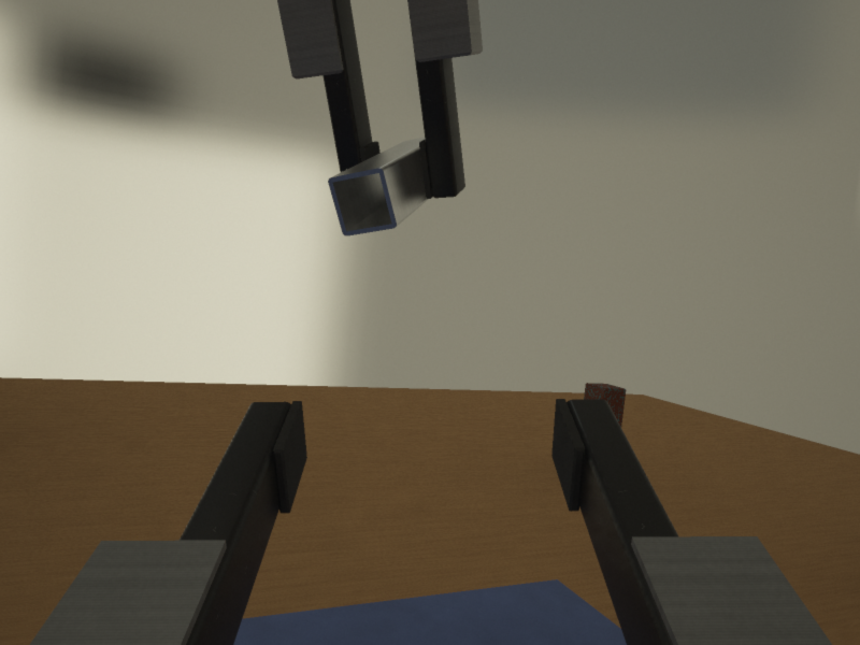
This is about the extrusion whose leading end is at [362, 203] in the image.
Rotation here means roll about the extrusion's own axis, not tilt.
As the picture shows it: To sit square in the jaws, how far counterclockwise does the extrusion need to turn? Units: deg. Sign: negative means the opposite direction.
-6
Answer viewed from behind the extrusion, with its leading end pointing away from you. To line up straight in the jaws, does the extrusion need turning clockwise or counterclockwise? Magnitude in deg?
counterclockwise, 6 degrees
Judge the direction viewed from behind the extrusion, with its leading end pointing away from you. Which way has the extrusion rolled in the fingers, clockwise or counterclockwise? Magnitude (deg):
clockwise, 6 degrees
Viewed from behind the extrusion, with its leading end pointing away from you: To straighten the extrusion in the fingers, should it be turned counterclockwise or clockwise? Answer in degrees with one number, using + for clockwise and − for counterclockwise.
-6
